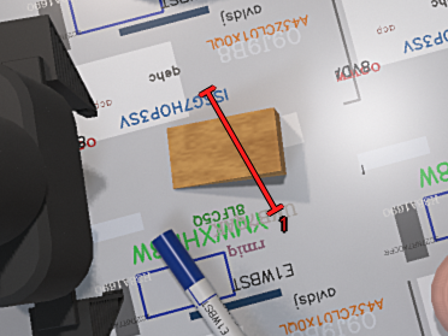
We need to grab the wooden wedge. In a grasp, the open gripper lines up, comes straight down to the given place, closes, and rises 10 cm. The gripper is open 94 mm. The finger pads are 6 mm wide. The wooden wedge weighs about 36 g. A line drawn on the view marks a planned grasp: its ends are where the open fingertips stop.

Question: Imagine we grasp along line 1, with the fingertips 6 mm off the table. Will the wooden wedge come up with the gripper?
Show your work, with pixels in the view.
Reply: Open fingertips: [207, 91] and [275, 209]
Way in: clear.
The fingers overlap it by 21 mm from their tips.
Width at the pads: 47 mm
Once gripped, the pads press on it about 20° from head-on.
Weight: about 36 g
Center of mass: [240, 147], 2 mm horizontally from the middle of where it's gripped
The pads can hold that.
Answer: Yes
